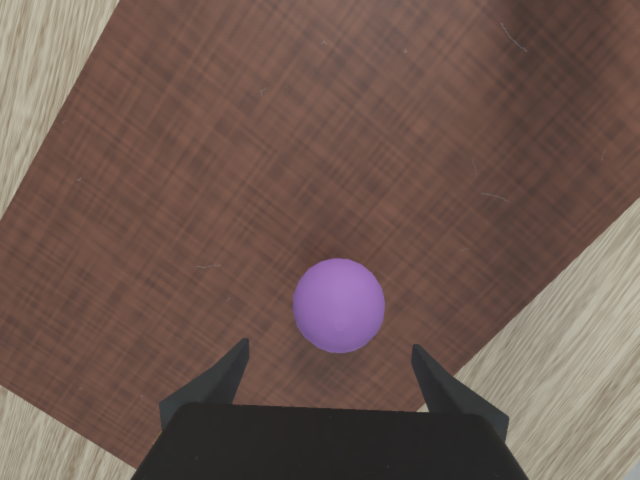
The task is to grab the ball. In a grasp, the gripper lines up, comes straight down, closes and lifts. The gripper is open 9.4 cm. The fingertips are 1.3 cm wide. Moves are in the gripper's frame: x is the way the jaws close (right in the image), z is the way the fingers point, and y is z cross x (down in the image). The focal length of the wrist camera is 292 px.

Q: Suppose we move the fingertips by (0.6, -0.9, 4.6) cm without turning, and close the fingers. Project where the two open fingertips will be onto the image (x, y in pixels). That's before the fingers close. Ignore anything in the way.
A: (274, 300) and (403, 304)

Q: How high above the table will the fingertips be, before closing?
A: 2.5 cm

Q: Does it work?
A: Yes.
